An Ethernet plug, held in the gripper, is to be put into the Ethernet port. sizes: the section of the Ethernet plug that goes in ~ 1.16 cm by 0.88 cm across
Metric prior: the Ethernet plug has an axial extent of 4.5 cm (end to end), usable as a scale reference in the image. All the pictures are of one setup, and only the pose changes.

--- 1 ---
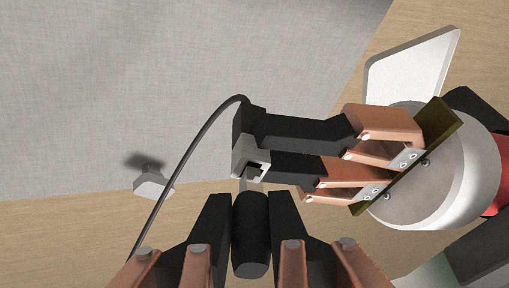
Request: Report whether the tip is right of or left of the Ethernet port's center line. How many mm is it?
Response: 0.5 mm left
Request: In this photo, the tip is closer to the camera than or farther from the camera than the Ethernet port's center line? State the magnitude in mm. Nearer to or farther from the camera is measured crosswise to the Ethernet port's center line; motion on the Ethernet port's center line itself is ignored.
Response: 1.4 mm farther
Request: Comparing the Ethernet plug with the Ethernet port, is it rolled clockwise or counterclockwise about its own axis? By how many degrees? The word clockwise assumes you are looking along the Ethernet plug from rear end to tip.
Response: 4 degrees counterclockwise
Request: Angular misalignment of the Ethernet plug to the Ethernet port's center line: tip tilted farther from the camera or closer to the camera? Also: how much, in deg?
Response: 0 degrees
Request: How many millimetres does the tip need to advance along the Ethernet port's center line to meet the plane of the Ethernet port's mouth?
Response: 1.3 mm

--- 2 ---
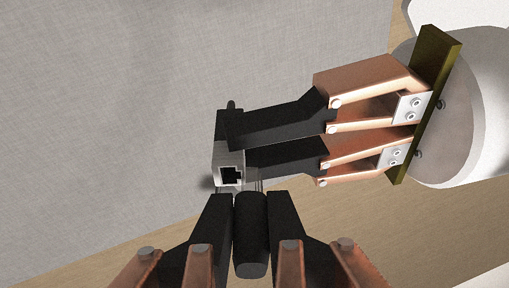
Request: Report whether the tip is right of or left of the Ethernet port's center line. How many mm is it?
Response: 9.6 mm right
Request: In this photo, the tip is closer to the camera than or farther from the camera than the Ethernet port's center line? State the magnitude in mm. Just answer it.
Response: 1.3 mm closer
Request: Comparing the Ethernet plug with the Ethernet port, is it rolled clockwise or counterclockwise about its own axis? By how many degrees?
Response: 10 degrees clockwise
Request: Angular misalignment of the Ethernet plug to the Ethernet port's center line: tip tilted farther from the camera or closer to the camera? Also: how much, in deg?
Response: 0 degrees
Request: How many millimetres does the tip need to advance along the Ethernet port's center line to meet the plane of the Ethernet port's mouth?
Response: 0.5 mm
